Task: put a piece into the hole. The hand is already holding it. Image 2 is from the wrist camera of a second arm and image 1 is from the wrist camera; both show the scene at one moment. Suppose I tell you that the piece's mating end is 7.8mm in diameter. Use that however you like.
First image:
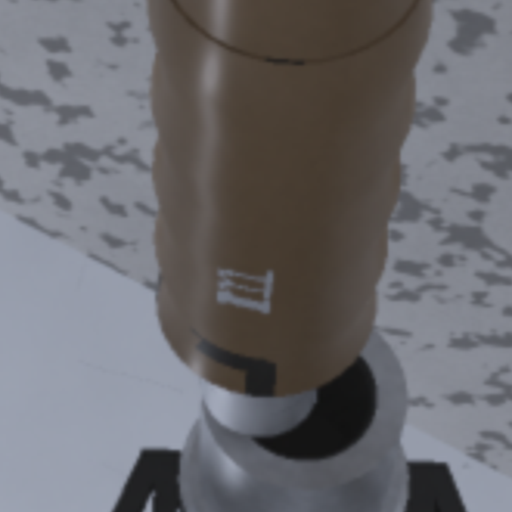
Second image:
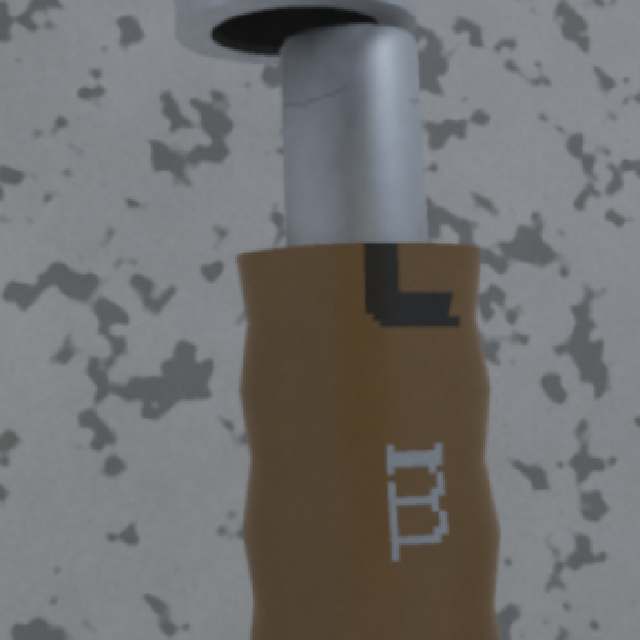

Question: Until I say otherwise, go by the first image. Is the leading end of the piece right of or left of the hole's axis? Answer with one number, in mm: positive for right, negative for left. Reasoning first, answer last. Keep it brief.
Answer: Tip at x=259, y=385, hole at x=304, y=394
Gap along the axis ≈ 0.6 mm
Pushed straight in, it lands at x=259, y=389
Its miss has a component of 45.7 px left
Scale that way ≈ 15.12 px/mm
Offset = 45.7 / 15.12 = 3.0 mm
=> -3.0
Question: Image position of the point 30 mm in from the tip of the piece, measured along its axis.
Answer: x=279, y=131
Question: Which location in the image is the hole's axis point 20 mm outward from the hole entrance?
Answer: x=324, y=241
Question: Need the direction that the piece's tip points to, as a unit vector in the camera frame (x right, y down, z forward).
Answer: [-0.01, 0.48, 0.88]
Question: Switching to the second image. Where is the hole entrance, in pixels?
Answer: x=294, y=32
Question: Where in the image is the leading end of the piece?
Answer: x=347, y=43
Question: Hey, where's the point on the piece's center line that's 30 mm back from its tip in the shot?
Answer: x=372, y=600
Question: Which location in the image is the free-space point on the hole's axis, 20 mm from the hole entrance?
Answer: x=307, y=392
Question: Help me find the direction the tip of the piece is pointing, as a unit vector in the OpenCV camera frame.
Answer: [-0.02, -0.98, 0.19]
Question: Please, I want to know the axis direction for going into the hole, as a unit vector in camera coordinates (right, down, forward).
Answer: [-0.02, -0.98, 0.19]
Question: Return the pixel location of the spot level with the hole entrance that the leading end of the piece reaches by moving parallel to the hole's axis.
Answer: x=347, y=32
